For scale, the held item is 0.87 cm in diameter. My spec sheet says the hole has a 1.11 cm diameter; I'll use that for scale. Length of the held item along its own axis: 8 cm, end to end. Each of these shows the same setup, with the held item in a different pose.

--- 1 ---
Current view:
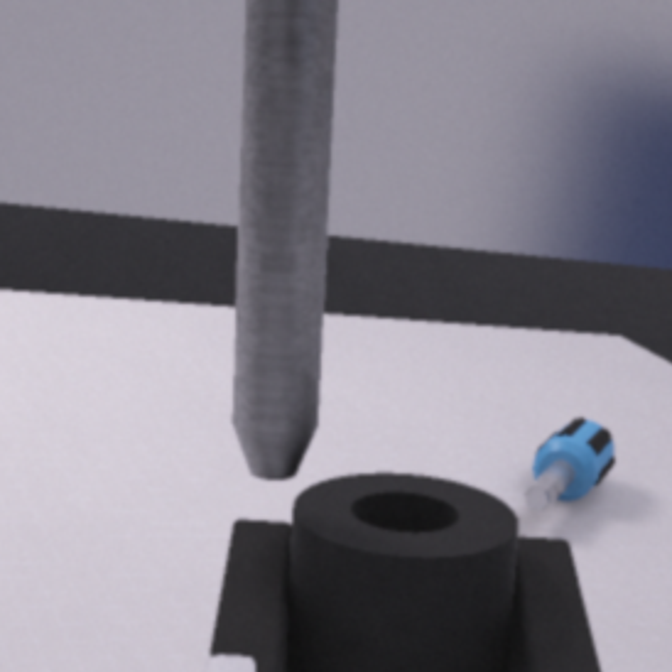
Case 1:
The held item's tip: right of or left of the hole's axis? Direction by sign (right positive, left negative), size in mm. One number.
-13

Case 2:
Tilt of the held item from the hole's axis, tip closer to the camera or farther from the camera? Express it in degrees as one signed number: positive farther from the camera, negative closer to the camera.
0

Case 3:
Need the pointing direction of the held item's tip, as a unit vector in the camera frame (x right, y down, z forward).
[-0.03, 0.97, 0.22]

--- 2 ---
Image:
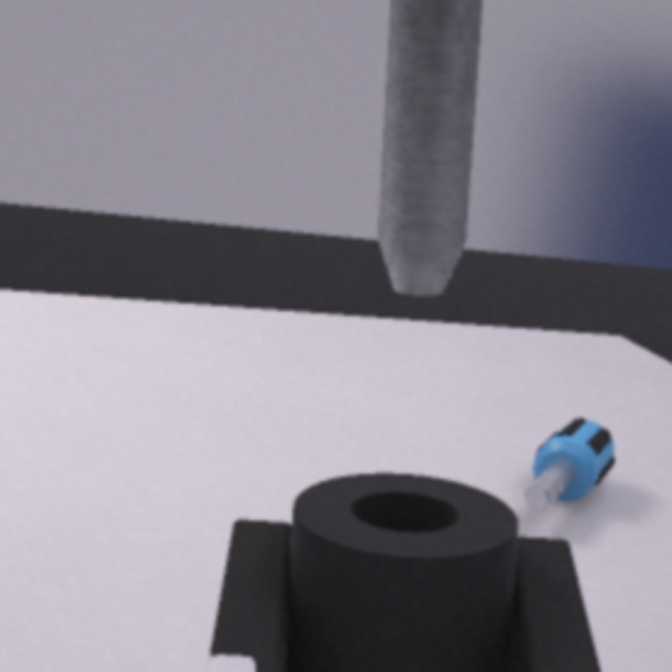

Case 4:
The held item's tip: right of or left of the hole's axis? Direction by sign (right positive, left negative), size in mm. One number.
0

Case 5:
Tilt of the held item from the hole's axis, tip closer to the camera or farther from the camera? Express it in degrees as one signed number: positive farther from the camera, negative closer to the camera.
0

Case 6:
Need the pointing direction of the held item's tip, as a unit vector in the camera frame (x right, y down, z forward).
[-0.03, 0.97, 0.22]

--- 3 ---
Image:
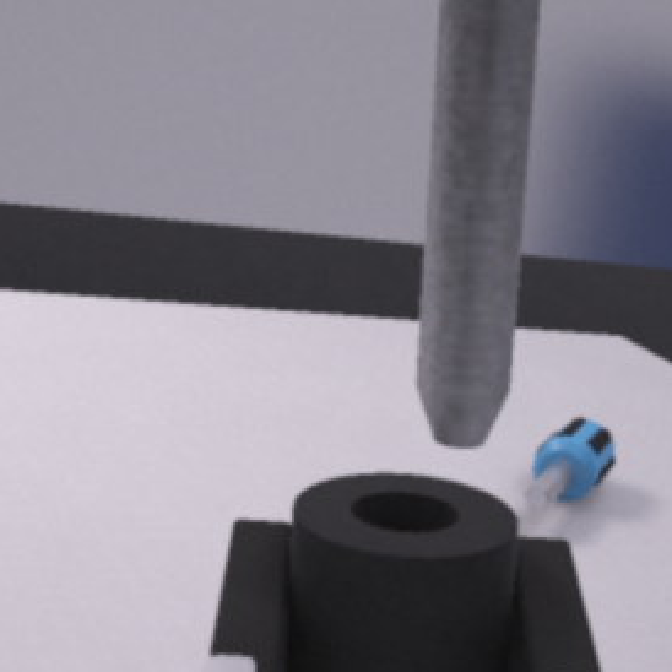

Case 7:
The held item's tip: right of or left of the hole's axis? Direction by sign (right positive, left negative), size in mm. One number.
+5

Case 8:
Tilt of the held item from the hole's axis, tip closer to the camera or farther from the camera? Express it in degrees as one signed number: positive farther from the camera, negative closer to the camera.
0

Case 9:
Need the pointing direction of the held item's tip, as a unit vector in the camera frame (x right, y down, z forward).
[-0.03, 0.97, 0.22]

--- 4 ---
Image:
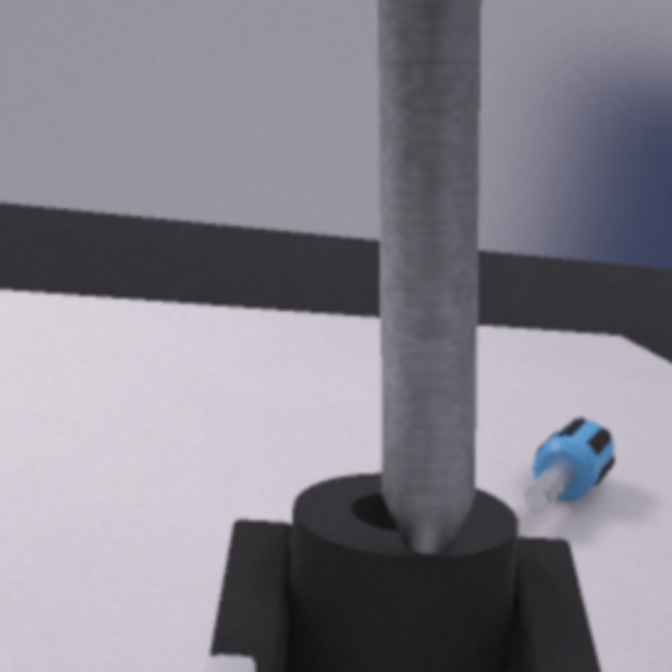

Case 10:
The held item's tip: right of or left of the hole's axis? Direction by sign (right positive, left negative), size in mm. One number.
+2

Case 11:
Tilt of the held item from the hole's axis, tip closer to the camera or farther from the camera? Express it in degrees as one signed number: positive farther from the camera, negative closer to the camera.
+4

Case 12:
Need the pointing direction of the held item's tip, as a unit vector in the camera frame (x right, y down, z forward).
[0.03, 0.96, 0.28]
